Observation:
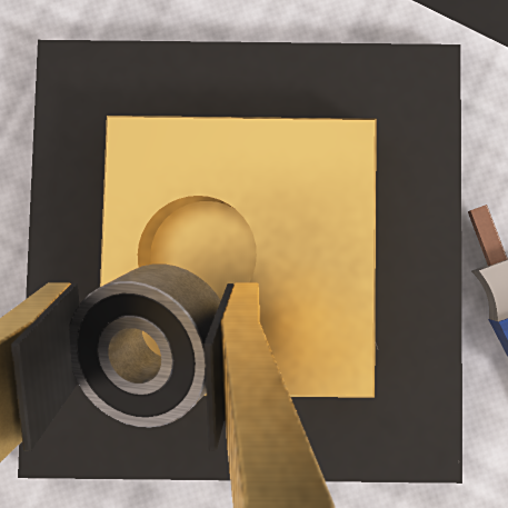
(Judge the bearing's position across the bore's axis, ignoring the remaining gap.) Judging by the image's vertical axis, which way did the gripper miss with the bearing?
Down
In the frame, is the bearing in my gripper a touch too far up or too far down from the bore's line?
down
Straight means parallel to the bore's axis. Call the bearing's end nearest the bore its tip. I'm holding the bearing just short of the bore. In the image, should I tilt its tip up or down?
Down
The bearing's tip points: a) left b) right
b
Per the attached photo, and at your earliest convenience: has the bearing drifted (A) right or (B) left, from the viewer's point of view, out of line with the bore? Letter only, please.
B
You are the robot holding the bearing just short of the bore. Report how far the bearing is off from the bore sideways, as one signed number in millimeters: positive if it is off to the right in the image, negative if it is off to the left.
-0.7 mm
